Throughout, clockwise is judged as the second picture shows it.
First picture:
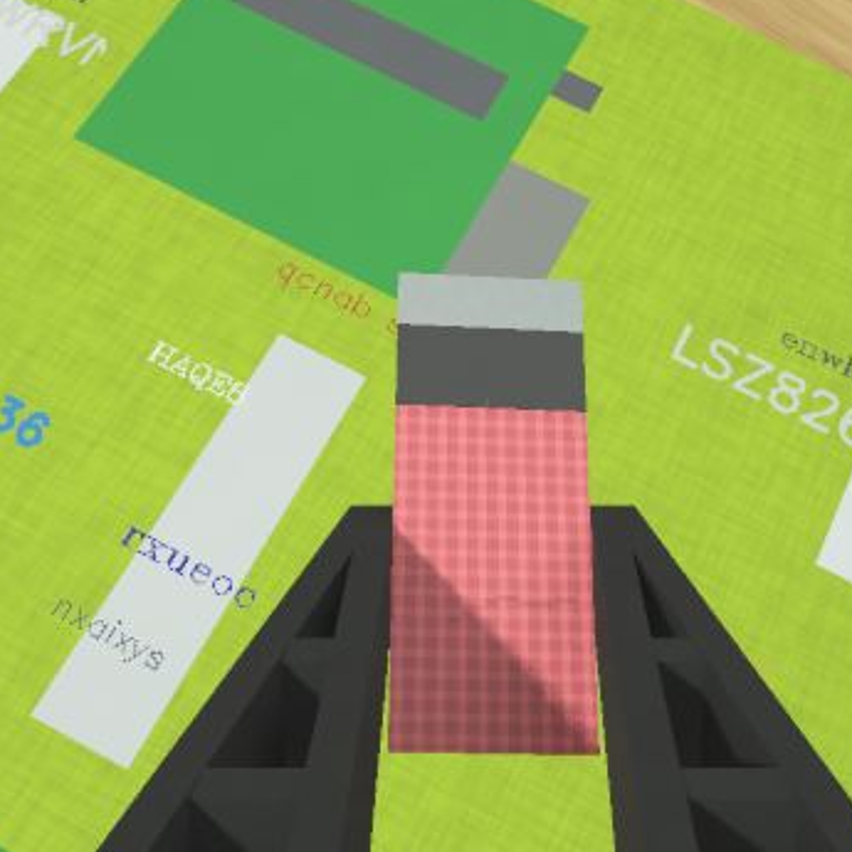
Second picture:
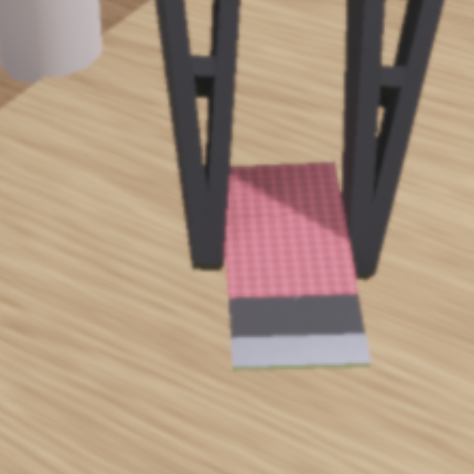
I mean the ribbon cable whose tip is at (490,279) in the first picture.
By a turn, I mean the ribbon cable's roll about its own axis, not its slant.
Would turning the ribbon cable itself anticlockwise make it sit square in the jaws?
no
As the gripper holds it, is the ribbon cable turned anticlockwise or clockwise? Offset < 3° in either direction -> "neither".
anticlockwise
